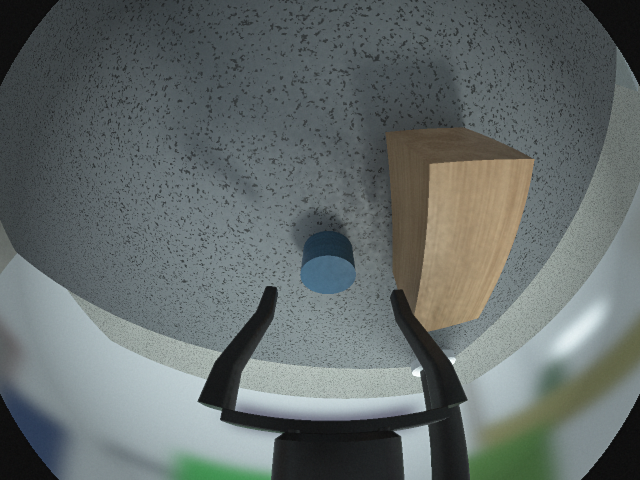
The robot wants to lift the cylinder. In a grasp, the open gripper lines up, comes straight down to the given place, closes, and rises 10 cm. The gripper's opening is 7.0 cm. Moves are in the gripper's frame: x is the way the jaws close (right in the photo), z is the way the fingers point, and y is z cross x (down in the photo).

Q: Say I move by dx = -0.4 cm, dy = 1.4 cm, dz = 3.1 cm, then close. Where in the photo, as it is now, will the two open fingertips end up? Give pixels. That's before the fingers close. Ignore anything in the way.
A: [280, 271] and [373, 274]

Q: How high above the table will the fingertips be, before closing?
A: 2.8 cm

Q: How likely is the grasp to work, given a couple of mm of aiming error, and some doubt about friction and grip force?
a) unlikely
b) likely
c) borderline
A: c
